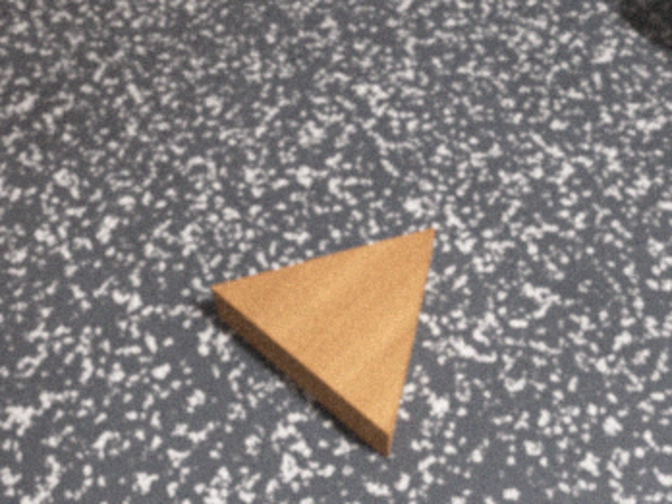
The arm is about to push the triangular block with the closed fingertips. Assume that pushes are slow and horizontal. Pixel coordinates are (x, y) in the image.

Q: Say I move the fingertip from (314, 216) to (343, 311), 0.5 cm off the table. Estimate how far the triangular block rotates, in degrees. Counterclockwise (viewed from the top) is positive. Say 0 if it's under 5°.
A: 0
